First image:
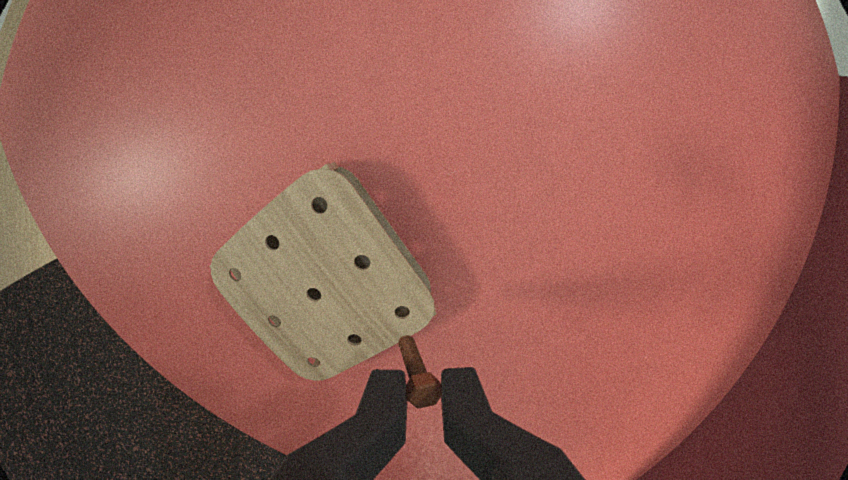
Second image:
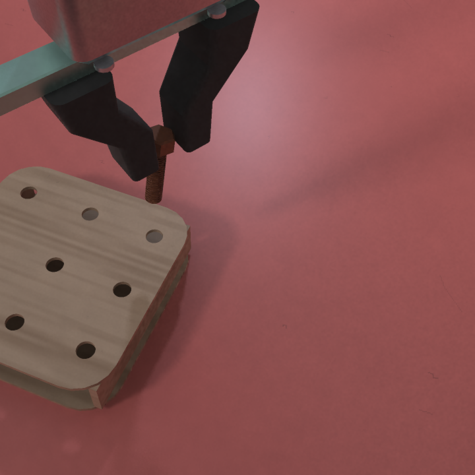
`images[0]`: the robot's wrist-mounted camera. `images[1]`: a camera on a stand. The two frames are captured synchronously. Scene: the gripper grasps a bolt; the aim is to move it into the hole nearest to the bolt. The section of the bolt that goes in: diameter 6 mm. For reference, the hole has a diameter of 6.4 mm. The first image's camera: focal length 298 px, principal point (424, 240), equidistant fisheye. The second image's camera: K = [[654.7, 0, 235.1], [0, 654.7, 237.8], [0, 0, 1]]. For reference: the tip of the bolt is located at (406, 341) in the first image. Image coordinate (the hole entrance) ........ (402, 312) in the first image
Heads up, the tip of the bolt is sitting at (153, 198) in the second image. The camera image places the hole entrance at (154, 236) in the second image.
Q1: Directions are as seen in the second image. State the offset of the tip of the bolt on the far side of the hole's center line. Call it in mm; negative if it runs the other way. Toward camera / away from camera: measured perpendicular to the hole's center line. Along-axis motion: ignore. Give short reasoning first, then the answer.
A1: The second image: tip at (153, 198), hole at (154, 236)
The first image: tip at (406, 341), hole at (402, 312)
Let g be the gap along the axis, d the offset away from the second image's camera, and s the offset to the right in the second image
s ≈ 1.0 mm
In the second image it looks 13.0 mm out along the axis: 0.61 g + 0.79 d = 13.0
In the first image it looks 10.3 mm out along the axis: 0.52 g - 0.77 d + 0.36 s = 10.3
Solving: g = 20.3 mm, d = 0.8 mm
Answer: 0.8

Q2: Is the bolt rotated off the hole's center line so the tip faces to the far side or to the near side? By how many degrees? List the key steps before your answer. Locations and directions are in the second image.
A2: If it were straight, the bolt would be seen about 41° from end-on
It's seen about 47° from end-on
Its tail end leans 47 - 41 = 6° to the far side, so its tip points to the near side
Answer: 6 degrees to the near side

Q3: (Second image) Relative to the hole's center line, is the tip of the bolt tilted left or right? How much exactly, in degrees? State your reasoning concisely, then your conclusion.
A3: Tip at (153, 198)
20 mm back along its center line: (157, 153)
If it were straight, that would be at (149, 158)
The difference has a component of 9.0 px right
At about 3.11 px/mm, that's 9.0 / 3.11 = 2.9 mm
Its tail end leans asin(2.9 / 20) = 8° that way, so its tip points left
Answer: 8 degrees left

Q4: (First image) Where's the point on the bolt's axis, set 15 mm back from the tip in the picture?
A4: (415, 368)

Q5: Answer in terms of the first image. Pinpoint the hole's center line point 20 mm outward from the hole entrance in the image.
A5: (402, 342)

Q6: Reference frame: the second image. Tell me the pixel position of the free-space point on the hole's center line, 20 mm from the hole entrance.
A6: (150, 201)

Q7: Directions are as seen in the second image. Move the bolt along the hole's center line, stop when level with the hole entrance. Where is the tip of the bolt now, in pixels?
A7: (156, 234)

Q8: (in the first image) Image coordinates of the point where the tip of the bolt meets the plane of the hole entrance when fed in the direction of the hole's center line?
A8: (405, 311)

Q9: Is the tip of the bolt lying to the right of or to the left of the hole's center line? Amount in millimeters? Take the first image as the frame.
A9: 1.3 mm right

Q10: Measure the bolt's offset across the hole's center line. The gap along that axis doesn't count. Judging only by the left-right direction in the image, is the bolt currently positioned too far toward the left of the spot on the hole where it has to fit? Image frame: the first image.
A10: No
